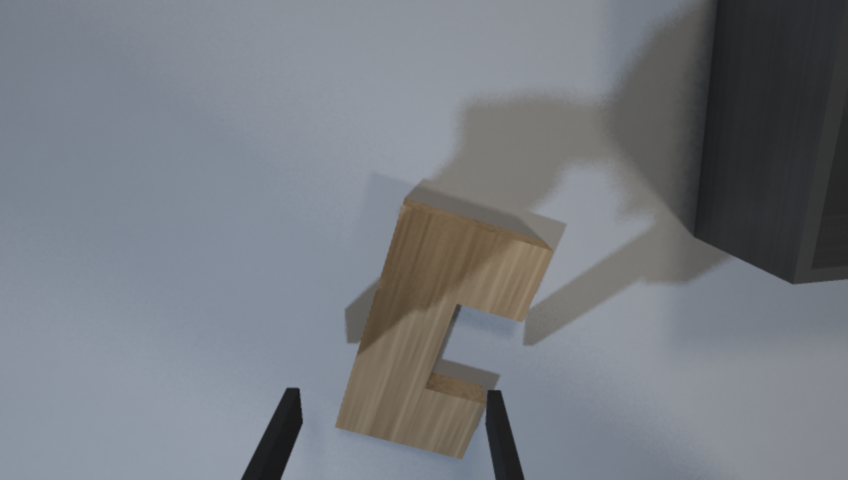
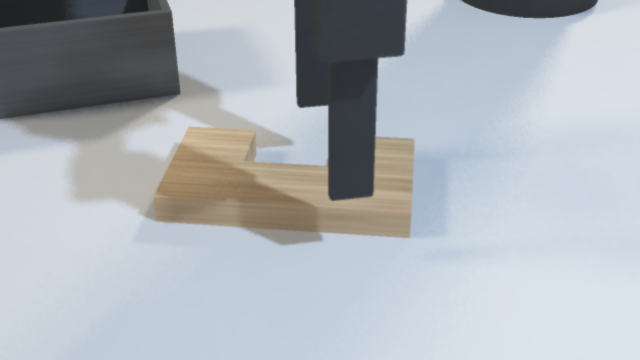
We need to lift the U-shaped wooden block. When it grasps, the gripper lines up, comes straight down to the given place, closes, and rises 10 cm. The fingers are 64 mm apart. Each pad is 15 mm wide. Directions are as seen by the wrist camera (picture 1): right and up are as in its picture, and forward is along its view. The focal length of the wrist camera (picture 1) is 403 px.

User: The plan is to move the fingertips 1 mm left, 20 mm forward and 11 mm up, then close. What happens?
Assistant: It's held firmly, and lifts cleanly.

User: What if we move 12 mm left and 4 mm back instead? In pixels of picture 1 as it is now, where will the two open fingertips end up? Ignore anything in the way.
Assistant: [265, 408] and [453, 410]
